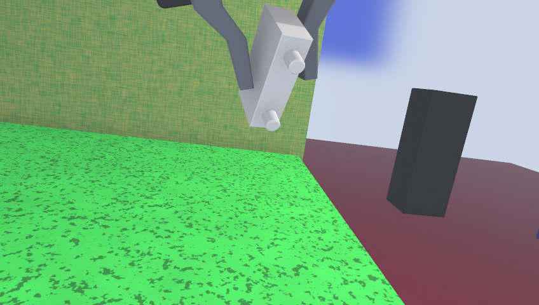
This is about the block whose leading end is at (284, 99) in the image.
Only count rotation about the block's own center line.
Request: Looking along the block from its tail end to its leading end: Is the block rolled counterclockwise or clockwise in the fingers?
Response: Counterclockwise
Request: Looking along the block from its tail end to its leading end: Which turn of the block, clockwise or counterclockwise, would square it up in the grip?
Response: Clockwise
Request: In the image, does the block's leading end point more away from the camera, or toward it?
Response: Toward
